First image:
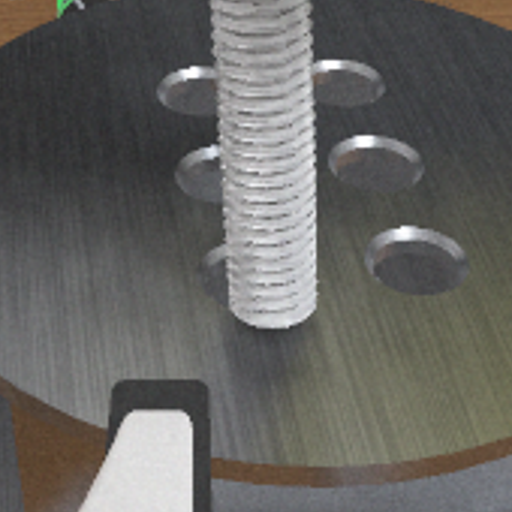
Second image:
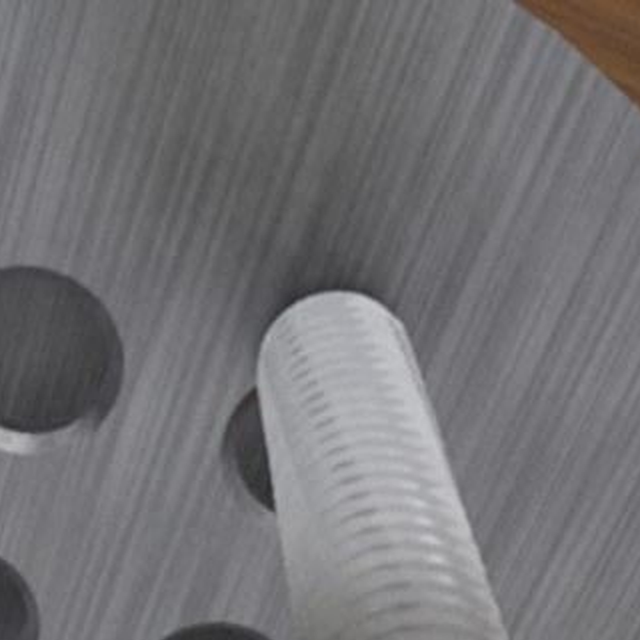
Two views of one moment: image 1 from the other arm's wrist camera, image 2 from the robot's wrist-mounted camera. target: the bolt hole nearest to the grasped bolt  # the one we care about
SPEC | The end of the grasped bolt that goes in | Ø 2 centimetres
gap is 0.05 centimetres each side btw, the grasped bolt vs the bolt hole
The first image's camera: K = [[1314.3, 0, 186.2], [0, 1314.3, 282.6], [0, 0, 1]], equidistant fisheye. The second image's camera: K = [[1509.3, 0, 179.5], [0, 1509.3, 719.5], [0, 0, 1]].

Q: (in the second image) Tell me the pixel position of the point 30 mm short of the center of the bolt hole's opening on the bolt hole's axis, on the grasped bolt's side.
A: (335, 547)
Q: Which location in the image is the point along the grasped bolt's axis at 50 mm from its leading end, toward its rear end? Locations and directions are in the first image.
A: (265, 101)
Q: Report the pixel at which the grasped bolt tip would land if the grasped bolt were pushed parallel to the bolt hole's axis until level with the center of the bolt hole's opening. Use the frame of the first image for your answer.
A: (272, 311)
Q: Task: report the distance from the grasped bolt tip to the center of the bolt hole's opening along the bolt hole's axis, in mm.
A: 2.2 mm
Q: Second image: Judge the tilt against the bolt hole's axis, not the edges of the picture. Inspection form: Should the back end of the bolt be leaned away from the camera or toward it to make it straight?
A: The back end should be leaned 7° toward the camera.
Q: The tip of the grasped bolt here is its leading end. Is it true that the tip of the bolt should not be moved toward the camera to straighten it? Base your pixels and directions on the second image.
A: Yes
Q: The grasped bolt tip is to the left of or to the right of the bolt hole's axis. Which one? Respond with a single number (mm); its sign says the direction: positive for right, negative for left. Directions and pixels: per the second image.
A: 5.5
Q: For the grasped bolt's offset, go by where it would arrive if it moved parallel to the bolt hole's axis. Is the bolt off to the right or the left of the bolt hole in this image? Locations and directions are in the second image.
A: The right
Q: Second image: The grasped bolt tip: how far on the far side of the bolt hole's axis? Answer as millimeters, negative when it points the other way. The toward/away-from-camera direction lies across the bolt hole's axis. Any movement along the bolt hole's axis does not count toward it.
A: -12.3
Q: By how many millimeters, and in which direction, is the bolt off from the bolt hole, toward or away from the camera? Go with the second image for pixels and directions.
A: 12.3 mm toward the camera
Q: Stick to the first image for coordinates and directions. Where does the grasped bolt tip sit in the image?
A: (273, 303)
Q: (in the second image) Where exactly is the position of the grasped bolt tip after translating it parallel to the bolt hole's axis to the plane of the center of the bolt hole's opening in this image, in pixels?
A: (331, 357)
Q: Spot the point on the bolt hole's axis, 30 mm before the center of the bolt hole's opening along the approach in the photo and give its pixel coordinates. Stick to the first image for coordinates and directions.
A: (255, 168)
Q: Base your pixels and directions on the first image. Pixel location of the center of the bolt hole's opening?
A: (251, 274)
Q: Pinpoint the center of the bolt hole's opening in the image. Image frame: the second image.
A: (313, 454)
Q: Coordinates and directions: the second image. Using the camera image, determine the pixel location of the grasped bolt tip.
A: (332, 362)
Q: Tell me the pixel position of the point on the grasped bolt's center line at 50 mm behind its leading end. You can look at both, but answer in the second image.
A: (383, 574)
